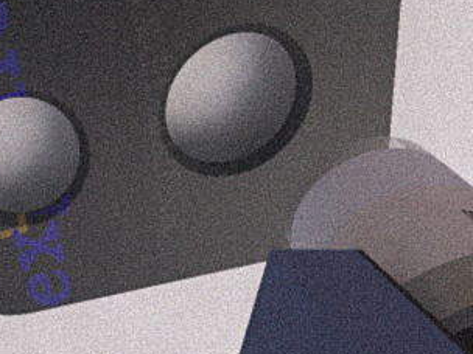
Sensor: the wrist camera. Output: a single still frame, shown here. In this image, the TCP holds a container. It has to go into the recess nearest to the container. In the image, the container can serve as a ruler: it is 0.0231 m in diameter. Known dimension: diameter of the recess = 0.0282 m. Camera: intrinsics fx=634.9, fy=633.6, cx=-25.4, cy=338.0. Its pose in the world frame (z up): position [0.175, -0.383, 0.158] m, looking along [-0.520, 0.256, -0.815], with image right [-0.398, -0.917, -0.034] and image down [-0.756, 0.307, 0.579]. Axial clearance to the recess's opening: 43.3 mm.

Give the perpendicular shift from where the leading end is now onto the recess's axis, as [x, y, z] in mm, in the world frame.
[6.7, 5.9, 0.0]
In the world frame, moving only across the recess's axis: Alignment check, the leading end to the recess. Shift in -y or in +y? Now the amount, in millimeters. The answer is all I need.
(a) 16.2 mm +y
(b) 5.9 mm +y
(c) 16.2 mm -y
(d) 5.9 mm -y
b
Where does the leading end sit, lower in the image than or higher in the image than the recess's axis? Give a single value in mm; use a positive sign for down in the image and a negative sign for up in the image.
3.8
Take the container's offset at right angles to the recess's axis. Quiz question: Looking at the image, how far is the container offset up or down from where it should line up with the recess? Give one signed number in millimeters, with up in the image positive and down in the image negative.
-3.8 mm
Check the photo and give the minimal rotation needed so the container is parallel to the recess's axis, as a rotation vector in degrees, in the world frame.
[6, -2, 0]
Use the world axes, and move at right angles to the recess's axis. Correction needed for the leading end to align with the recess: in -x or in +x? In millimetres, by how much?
6.7 mm +x
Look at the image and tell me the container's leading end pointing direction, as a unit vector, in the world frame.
[-0.04, -0.11, -0.99]
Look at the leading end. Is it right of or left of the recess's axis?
right
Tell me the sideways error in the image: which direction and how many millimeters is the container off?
Right, 8.1 mm
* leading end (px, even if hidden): (357, 202)
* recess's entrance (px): (234, 105)
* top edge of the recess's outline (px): (250, 34)
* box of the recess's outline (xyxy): [167, 34, 302, 167]
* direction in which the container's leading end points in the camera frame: [0.15, -0.58, 0.80]
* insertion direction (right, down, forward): [0.03, -0.58, 0.81]
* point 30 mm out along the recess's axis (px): (284, 152)
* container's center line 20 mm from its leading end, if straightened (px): (423, 261)
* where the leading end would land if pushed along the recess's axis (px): (267, 123)
